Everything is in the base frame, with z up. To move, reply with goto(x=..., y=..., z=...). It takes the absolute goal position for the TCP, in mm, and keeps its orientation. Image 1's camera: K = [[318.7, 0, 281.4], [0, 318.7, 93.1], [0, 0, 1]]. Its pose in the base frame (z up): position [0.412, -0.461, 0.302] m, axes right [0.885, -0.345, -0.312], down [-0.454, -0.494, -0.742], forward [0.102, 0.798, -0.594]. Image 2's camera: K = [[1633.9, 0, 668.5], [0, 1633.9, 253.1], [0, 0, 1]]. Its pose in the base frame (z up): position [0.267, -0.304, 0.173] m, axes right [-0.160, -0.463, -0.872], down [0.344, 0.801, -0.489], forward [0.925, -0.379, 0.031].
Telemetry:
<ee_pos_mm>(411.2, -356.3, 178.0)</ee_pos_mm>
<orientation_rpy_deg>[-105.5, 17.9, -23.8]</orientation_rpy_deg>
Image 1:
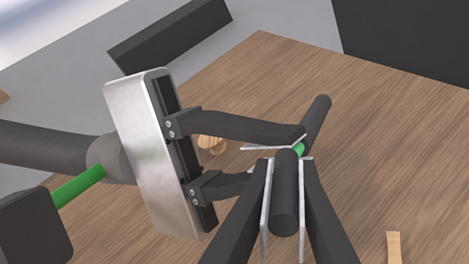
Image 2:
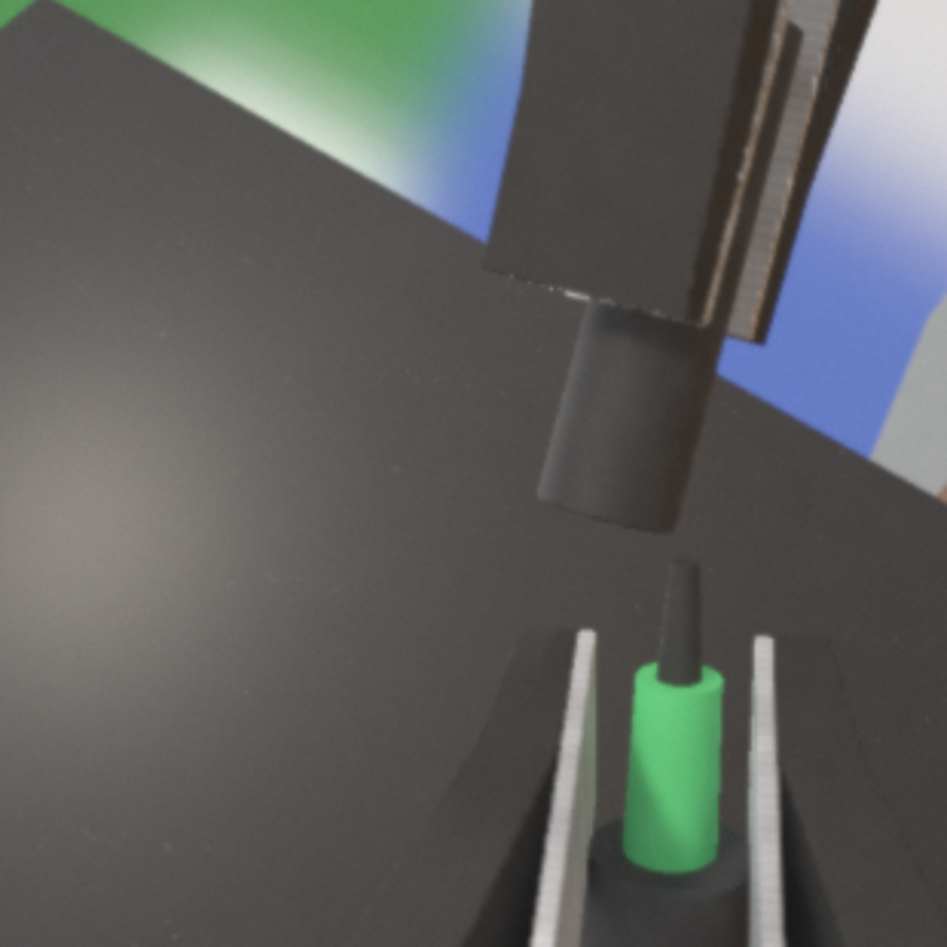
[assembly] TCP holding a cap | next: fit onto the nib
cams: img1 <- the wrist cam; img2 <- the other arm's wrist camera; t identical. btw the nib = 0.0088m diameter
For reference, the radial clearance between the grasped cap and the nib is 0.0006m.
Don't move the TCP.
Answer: goto(x=411.2, y=-356.3, z=178.0)
